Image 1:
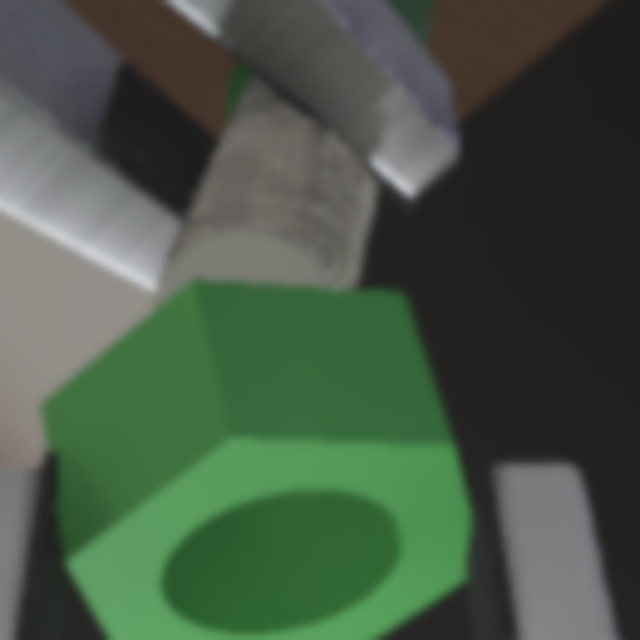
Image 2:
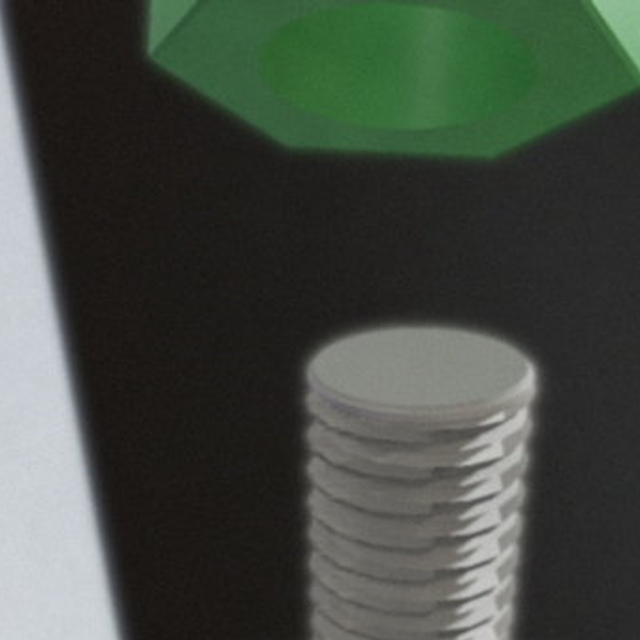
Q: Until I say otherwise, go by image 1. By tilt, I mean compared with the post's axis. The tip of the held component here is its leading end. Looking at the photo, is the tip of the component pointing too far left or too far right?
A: It's pointing too far left.
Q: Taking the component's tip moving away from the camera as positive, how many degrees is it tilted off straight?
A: -19°
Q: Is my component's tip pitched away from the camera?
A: No.
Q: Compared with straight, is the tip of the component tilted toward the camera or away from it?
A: The tip is tilted 19° toward the camera.
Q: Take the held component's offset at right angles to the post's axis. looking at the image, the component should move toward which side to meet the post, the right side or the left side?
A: the left side
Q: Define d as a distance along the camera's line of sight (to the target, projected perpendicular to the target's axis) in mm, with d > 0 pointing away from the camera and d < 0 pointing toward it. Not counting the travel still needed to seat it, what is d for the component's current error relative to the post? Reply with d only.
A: -1
